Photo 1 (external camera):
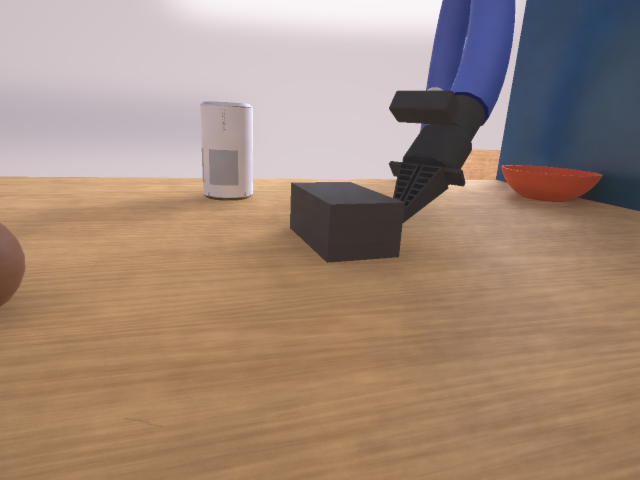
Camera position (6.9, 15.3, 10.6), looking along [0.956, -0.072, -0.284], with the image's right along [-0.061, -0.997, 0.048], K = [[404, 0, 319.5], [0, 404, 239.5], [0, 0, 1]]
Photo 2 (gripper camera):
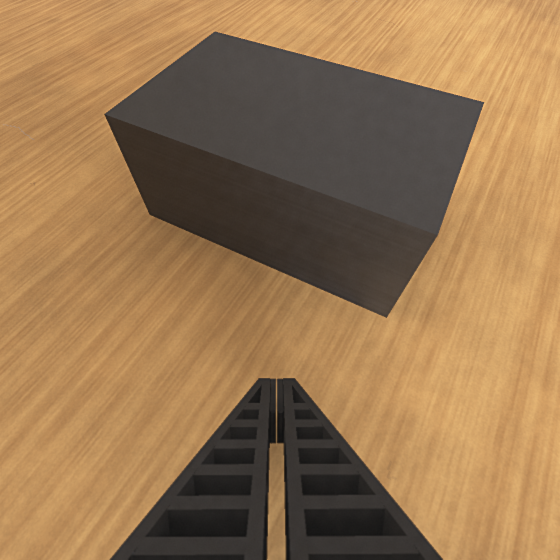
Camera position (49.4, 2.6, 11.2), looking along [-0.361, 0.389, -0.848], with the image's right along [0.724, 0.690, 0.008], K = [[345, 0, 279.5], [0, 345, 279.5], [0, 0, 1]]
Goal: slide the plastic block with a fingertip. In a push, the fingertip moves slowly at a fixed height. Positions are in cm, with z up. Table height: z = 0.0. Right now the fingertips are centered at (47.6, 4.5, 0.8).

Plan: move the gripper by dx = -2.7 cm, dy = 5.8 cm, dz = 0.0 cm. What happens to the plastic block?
It slides, and turns counterclockwise by about 15° (seen from above).
